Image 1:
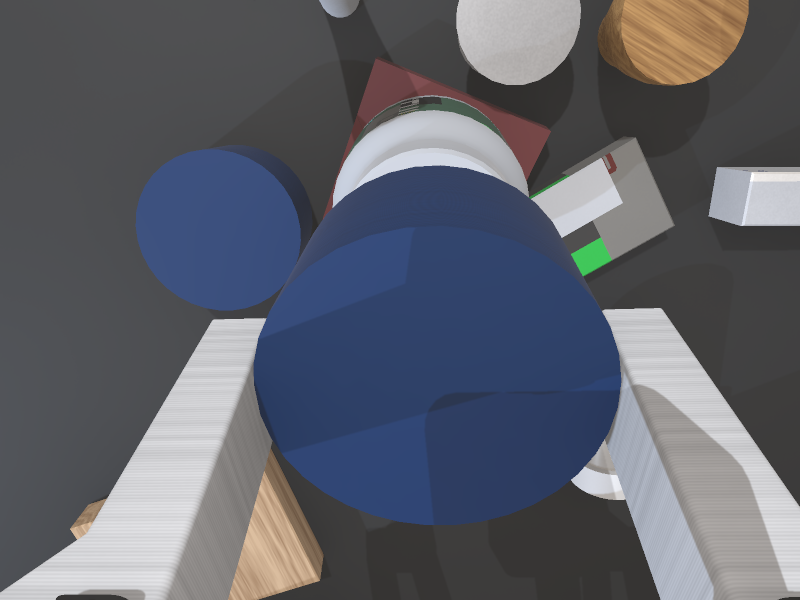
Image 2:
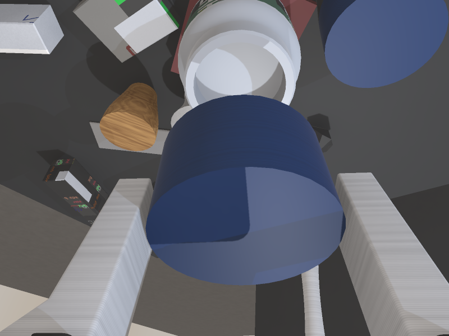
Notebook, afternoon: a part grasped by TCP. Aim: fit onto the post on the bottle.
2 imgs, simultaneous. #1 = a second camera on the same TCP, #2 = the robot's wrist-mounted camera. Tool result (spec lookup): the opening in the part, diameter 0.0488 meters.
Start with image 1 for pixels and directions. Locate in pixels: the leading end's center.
x=434, y=300
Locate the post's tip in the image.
x=431, y=240
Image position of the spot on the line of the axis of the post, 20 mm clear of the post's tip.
x=432, y=273
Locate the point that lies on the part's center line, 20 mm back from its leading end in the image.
x=433, y=358
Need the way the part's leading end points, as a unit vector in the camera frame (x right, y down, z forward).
[0.06, -0.46, 0.88]
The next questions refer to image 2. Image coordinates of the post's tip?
x=239, y=88
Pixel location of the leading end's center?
x=240, y=162
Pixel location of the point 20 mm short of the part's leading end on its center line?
x=243, y=209
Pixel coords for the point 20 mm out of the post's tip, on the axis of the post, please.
x=240, y=114
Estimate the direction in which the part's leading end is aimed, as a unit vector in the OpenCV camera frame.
[0.00, -0.68, 0.73]
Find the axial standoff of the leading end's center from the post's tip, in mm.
42.5
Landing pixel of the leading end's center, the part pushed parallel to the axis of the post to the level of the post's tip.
x=239, y=98
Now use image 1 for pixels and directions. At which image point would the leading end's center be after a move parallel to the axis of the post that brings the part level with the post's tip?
x=431, y=224
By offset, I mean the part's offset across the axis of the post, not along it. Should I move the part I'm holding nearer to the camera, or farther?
I should move it farther.
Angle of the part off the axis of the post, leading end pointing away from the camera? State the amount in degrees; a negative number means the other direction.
0
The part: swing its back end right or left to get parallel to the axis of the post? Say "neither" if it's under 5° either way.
neither
